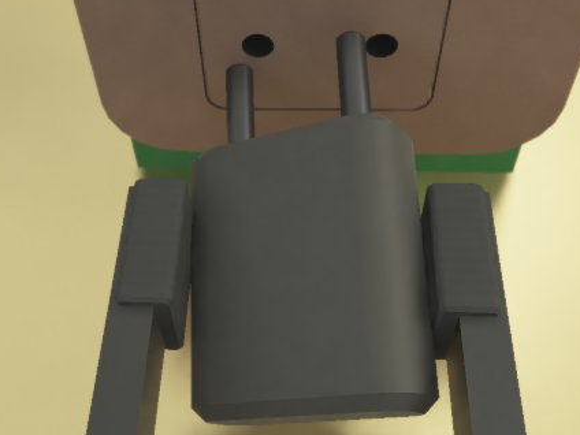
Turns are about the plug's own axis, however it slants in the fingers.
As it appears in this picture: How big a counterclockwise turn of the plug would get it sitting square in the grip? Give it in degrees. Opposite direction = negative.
-26

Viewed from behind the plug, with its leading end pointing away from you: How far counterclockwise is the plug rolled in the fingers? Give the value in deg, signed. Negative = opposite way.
26
